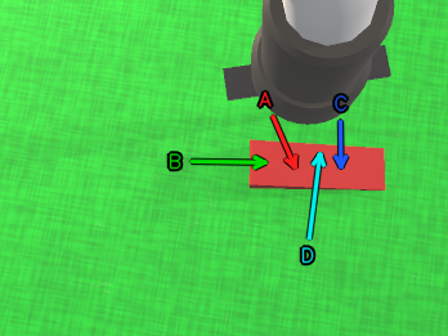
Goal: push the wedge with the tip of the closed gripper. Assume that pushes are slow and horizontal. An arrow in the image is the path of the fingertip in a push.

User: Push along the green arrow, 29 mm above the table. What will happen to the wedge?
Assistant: It slides along with almost no turn.
